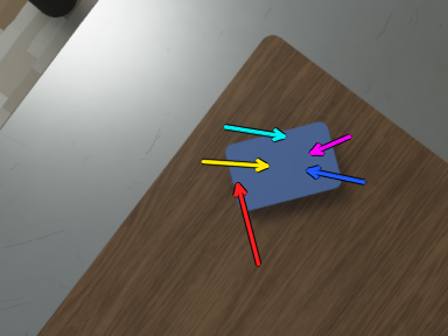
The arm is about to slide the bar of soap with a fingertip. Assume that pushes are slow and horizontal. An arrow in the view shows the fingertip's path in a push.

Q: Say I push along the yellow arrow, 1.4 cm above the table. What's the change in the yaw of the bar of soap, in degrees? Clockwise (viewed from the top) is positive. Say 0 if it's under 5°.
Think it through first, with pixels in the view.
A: The push goes from (203, 161) to (266, 165).
In the view, it goes mostly right.
The center of mass is at (281, 166).
The push's line passes through the center of mass.
Pushing right, through the center of mass, slides it with almost no turn.
Answer: 0
